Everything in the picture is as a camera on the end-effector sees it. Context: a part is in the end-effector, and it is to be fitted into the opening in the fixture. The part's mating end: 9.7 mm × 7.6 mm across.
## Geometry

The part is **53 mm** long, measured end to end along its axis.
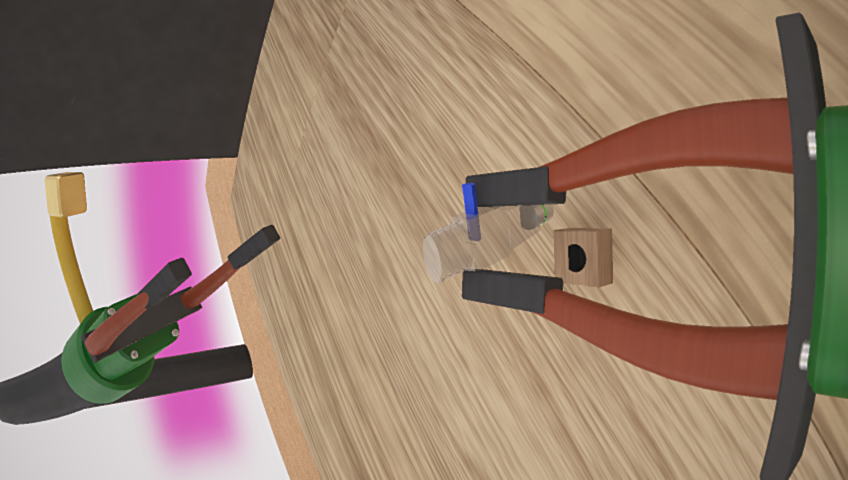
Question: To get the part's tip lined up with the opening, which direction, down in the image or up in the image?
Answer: Down

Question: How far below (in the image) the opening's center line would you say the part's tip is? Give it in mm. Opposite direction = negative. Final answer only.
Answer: -18.7

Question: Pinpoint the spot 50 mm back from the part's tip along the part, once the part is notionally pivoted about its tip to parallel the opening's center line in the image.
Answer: (431, 217)

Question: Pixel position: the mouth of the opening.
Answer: (574, 258)

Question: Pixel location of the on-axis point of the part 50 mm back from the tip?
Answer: (439, 255)

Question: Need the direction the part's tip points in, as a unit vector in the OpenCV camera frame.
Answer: [0.78, -0.32, 0.54]

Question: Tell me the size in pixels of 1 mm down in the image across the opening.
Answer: 2.9

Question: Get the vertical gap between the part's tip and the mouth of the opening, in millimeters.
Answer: 1.2 mm

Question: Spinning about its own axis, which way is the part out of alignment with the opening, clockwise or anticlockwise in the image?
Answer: It's out clockwise.

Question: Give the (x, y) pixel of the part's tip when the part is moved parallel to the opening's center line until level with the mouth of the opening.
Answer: (545, 208)

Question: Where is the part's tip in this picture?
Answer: (543, 208)

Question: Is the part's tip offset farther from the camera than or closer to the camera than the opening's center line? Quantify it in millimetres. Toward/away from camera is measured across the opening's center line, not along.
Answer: Farther, 10.3 mm

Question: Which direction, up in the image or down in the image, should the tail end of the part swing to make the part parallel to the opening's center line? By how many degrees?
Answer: Up, 13°

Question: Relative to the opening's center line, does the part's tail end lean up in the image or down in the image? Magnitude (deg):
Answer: Down, 13°
